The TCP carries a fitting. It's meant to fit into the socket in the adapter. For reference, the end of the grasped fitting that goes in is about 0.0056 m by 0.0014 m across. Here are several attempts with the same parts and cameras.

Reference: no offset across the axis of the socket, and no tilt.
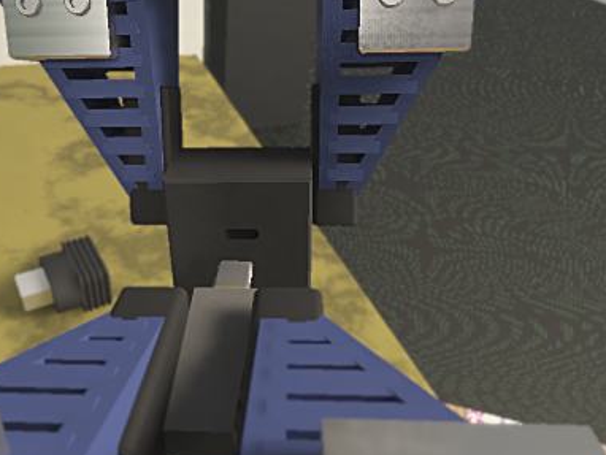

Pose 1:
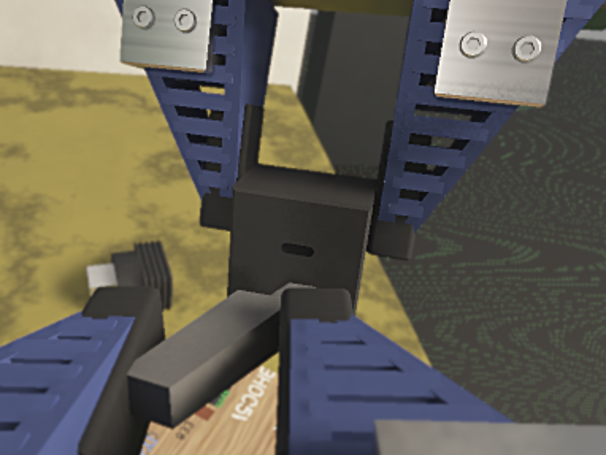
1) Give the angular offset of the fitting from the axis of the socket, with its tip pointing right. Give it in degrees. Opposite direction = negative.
18

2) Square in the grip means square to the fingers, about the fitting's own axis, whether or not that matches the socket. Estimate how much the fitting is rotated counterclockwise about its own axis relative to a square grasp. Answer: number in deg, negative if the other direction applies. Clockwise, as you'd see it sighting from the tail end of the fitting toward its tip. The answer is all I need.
1

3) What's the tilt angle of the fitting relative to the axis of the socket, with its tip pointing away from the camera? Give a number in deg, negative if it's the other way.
1

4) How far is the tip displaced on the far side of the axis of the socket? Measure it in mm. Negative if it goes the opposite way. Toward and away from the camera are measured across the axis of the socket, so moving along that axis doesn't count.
-2.4

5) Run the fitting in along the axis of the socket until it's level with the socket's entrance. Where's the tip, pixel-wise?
(317, 245)

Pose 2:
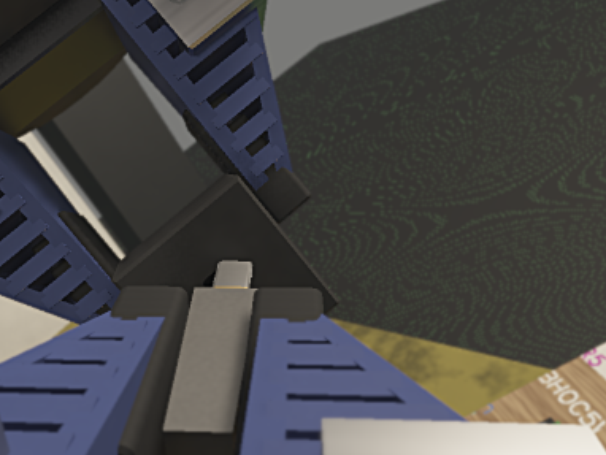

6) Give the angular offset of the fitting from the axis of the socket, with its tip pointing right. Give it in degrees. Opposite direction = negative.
13

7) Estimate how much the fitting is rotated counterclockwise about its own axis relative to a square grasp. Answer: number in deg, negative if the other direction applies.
0

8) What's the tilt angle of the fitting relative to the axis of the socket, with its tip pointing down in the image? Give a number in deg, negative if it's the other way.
-19

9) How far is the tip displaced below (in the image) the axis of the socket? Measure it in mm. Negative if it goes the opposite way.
-1.8

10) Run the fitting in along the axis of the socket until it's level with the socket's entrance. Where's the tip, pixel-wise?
(234, 263)

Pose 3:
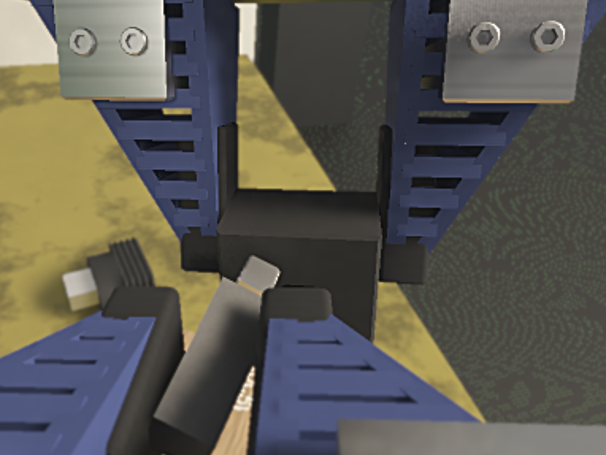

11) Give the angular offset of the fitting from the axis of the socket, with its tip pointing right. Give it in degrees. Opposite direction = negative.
6

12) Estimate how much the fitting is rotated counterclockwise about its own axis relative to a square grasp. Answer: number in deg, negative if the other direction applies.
-24

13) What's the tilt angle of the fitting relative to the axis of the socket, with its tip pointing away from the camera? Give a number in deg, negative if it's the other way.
-1

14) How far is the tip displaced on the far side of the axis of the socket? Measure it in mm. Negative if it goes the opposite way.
-4.3

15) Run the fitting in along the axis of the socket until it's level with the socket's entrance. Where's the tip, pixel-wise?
(265, 260)

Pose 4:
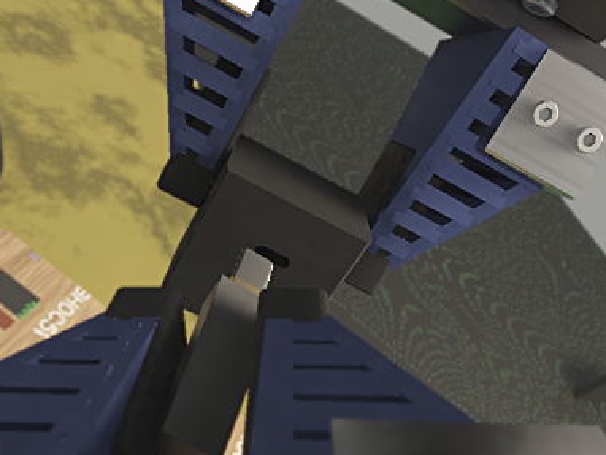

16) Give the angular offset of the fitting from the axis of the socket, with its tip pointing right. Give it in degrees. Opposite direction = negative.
8

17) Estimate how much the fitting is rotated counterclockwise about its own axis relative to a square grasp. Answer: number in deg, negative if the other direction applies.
-31

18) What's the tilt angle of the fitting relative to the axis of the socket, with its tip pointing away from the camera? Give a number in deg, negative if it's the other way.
-6

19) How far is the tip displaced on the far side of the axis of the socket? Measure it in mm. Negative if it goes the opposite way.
-0.9

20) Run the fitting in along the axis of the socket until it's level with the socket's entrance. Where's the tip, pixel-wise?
(258, 250)
